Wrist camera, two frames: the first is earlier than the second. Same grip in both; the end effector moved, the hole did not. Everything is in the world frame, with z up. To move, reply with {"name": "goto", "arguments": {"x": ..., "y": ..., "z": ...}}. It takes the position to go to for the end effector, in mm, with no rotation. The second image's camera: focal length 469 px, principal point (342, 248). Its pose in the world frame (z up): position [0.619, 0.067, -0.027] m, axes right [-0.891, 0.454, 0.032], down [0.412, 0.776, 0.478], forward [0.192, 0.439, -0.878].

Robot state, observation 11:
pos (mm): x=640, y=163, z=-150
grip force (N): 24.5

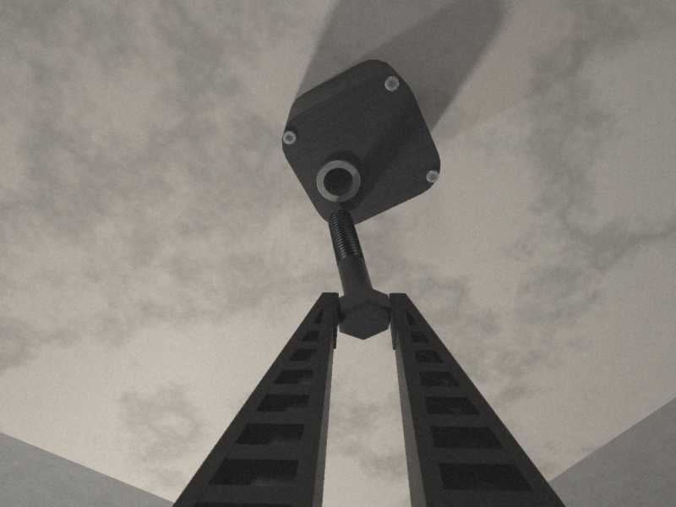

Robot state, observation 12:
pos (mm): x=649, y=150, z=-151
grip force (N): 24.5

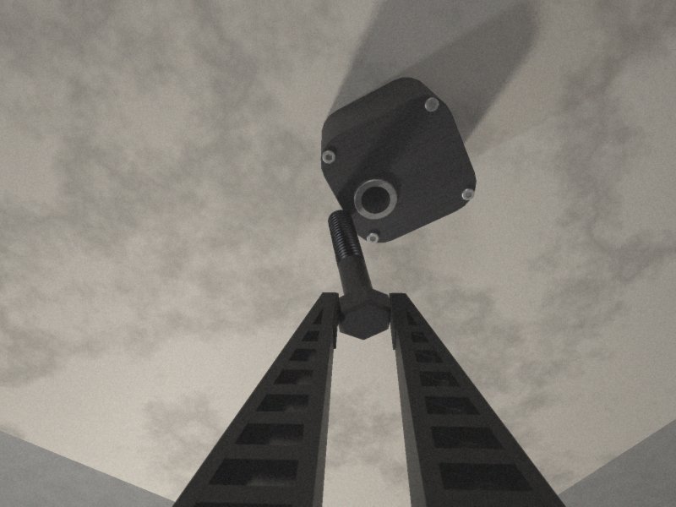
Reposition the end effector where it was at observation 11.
{"name": "goto", "arguments": {"x": 640, "y": 163, "z": -150}}
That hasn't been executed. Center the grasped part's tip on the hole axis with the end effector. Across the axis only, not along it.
{"name": "goto", "arguments": {"x": 633, "y": 150, "z": -151}}
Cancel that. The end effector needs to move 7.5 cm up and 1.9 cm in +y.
{"name": "goto", "arguments": {"x": 649, "y": 169, "z": -76}}
